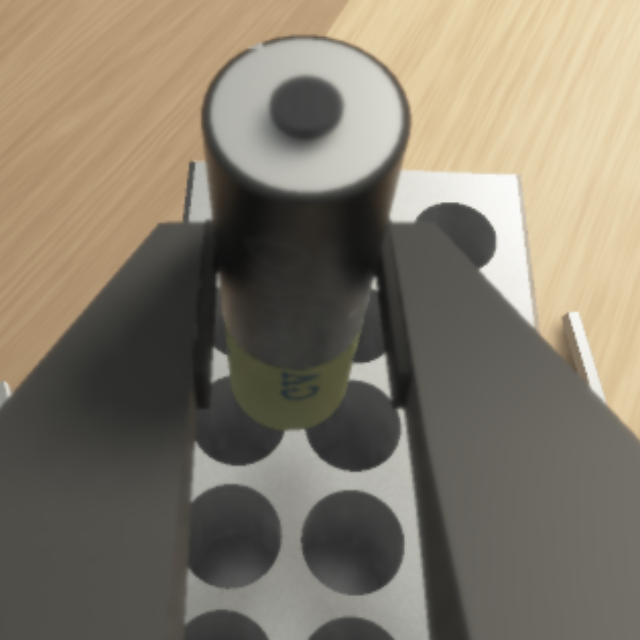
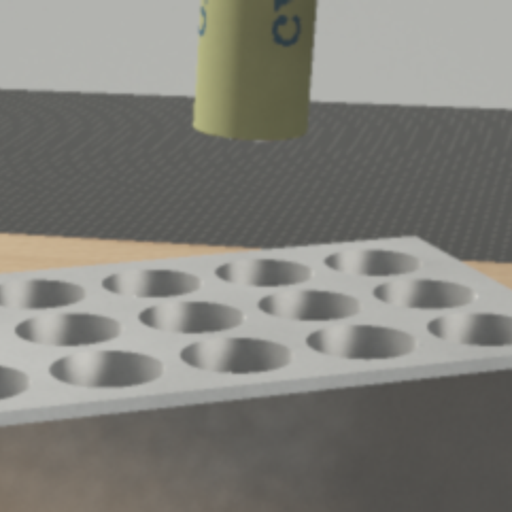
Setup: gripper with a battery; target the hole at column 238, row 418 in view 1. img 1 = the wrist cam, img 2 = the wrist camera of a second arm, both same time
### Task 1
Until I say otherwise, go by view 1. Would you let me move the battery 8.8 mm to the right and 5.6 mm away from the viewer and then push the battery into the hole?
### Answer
No. That move goes the wrong way. Swing the battery's upper end 3° away from the viewer, pivoting on its tip. Shift the battery 8.8 mm to the left and 5.6 mm away from the viewer. Then guide it straight in.
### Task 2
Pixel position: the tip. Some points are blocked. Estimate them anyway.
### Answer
(288, 374)
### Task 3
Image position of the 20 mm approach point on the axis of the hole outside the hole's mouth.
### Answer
(235, 378)
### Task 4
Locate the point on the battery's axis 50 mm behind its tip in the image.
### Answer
(300, 203)
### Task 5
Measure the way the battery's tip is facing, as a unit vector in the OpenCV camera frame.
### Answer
[0.00, 0.45, 0.89]
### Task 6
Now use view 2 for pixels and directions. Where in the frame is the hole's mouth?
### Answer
(237, 355)
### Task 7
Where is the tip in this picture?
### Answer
(250, 130)
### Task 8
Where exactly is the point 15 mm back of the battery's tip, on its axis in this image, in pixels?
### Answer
(256, 35)
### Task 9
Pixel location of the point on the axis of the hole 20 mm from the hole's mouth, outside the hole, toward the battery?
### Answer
(239, 235)
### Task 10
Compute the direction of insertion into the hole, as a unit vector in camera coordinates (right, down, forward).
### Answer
[0.01, 0.92, 0.39]
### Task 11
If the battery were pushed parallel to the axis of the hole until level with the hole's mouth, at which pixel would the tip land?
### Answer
(245, 335)
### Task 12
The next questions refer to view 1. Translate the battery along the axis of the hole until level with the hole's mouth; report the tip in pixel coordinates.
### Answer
(284, 446)
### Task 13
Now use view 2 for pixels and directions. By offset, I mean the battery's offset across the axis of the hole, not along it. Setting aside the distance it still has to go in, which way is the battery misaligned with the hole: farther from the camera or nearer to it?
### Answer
Farther
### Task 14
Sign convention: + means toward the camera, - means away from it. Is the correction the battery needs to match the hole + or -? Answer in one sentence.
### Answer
The correction is +.
